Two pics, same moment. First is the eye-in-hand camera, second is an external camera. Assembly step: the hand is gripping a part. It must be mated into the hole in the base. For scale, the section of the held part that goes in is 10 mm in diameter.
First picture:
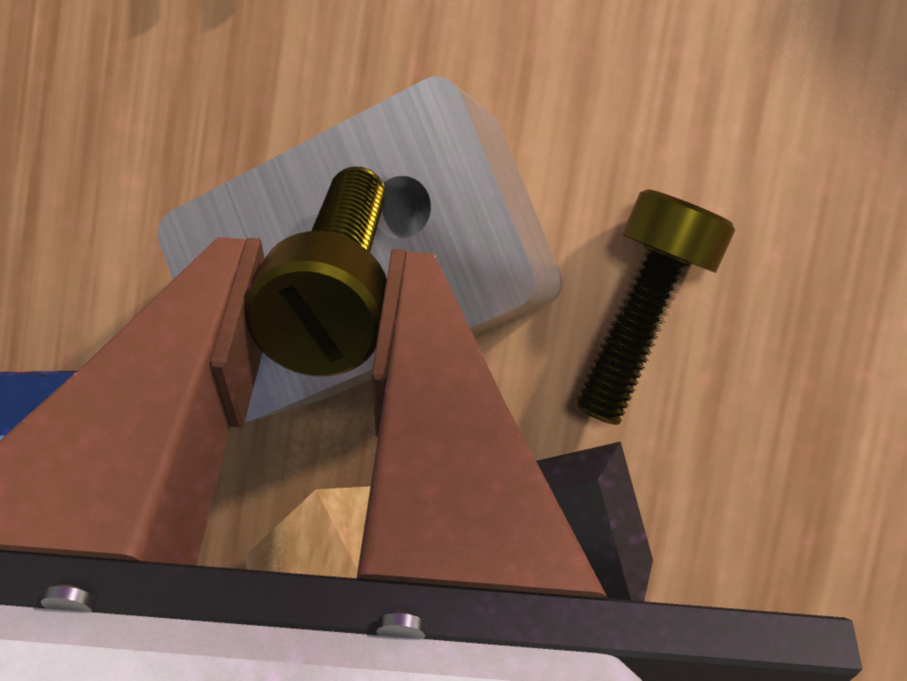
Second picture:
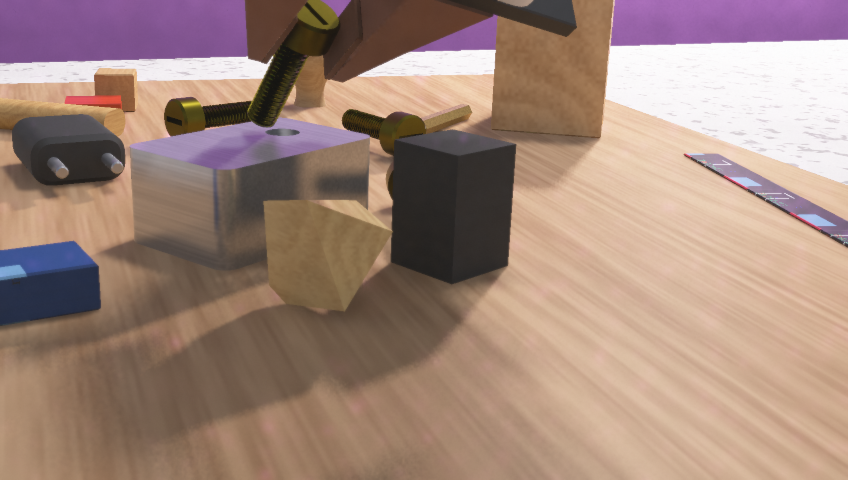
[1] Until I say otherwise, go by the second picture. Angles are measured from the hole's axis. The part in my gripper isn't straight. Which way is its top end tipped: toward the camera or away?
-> Toward the camera.
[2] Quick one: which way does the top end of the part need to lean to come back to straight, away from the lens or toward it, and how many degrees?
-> Away from the lens, 26°
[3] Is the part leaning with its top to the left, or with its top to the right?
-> Top to the right
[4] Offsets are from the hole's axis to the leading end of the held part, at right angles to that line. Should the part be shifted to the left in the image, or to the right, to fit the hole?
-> It should be shifted to the right.
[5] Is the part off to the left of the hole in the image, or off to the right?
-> It's off to the left.
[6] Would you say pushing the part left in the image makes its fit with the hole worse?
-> Yes
